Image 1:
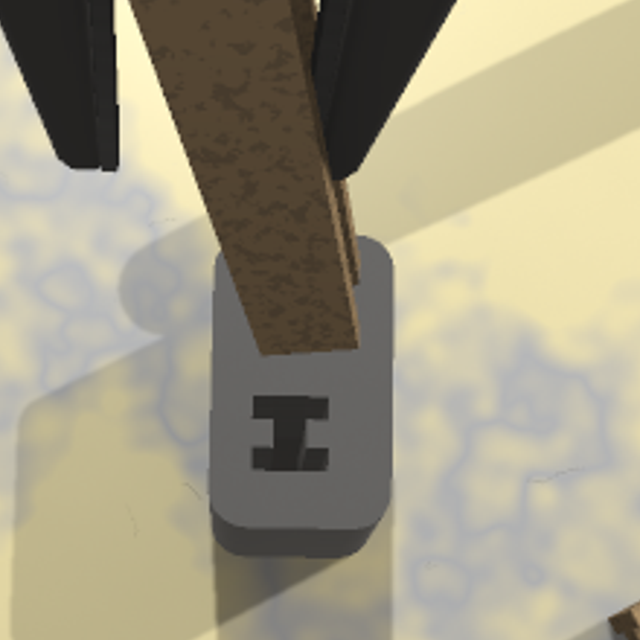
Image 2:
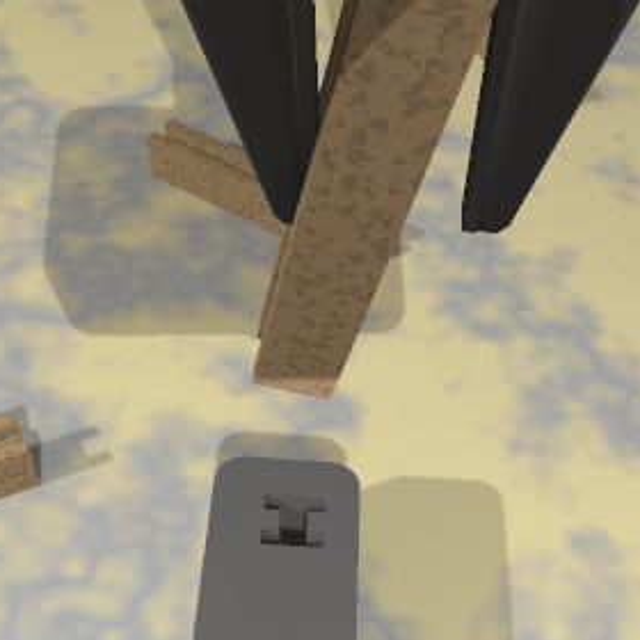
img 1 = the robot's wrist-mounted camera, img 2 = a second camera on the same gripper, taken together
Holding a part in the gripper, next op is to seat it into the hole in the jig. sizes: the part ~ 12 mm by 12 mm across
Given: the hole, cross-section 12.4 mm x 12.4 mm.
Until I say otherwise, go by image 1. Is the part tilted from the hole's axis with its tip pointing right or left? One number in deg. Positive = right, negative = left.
+13

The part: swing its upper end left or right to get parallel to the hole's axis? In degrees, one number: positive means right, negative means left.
+13

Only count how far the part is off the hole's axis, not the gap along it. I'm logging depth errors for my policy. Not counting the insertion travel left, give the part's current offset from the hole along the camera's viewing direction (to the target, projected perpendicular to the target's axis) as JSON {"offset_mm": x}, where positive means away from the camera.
{"offset_mm": 3}

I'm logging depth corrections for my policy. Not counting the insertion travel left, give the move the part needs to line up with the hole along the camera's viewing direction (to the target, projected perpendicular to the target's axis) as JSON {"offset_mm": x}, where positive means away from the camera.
{"offset_mm": -3}

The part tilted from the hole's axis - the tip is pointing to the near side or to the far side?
near side

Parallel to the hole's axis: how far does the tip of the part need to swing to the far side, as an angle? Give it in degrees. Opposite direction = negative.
+6
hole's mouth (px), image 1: (290, 433)
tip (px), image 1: (310, 308)
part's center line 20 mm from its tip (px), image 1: (285, 213)
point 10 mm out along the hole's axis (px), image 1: (293, 415)
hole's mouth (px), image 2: (293, 520)
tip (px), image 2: (294, 360)
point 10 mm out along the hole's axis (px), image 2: (294, 488)
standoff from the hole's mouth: 45 mm
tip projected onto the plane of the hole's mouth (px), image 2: (291, 531)
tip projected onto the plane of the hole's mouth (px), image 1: (291, 416)
